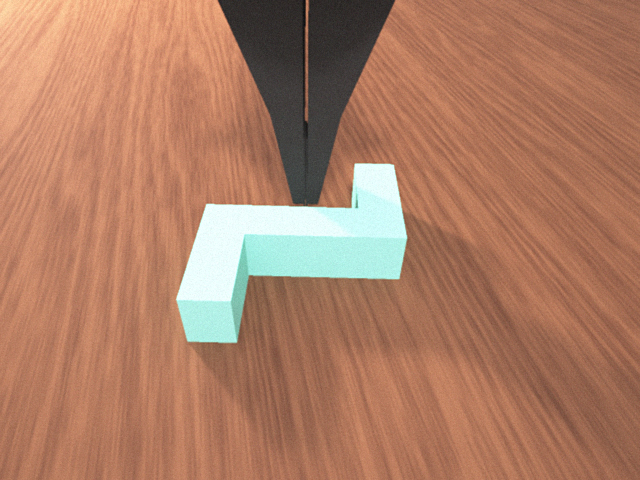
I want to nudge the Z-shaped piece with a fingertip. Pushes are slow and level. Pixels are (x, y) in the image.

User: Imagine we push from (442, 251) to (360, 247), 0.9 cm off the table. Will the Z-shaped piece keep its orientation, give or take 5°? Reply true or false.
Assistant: true
